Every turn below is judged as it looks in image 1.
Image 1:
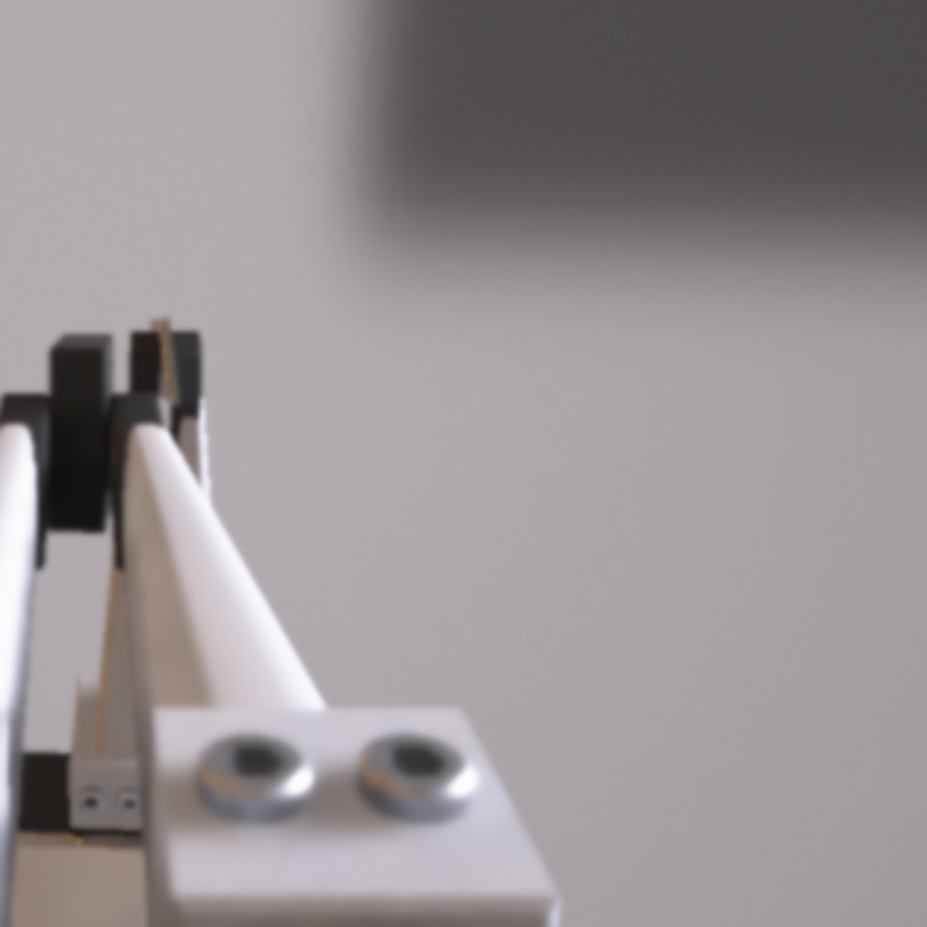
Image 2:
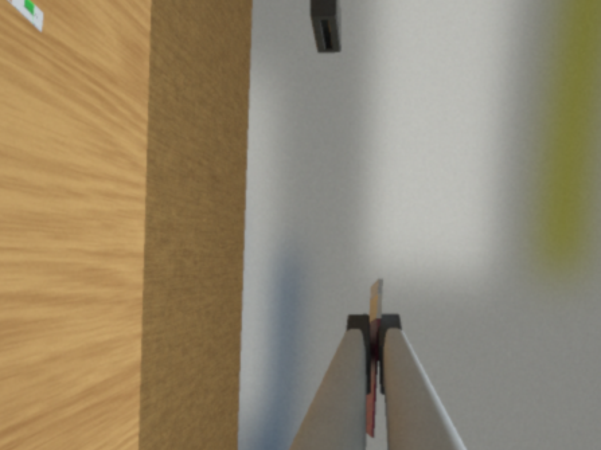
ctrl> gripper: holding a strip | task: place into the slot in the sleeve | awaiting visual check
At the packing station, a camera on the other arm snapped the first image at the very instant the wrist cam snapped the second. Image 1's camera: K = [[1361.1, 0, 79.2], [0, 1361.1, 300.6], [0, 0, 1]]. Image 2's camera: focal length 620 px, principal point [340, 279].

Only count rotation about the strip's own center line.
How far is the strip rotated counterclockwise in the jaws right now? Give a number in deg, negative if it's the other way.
7.5
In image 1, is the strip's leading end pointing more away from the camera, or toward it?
Toward
